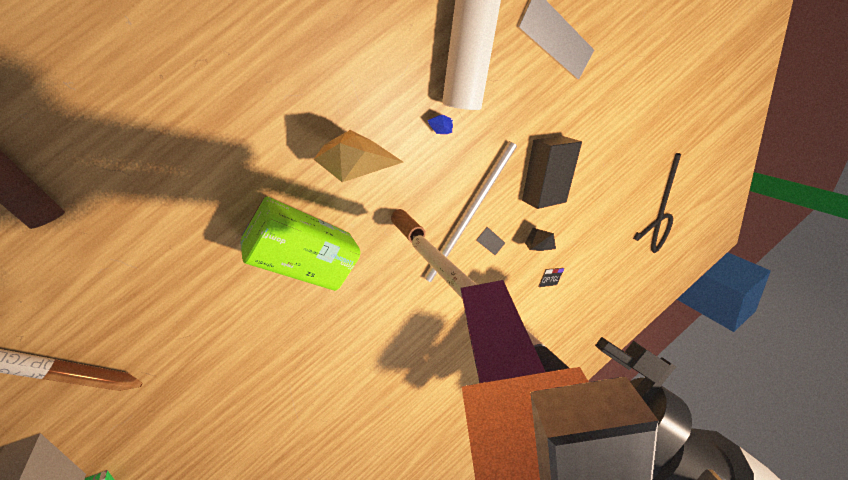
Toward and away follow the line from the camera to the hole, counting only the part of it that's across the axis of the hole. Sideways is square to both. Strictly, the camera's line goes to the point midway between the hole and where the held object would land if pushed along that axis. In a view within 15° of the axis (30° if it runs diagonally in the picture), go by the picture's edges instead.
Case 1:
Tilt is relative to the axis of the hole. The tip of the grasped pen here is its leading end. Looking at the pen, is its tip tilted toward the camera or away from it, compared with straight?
away
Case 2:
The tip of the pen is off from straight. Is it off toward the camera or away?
away
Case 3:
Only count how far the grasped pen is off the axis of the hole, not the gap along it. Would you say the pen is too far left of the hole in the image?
Yes
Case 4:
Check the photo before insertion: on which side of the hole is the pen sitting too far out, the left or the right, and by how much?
The left, 2.6 mm
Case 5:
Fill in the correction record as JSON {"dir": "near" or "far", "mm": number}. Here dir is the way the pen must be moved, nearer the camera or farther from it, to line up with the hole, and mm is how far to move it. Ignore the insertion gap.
{"dir": "far", "mm": 6.7}
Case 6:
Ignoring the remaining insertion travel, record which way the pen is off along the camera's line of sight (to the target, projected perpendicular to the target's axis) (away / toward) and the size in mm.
Toward, 6.7 mm
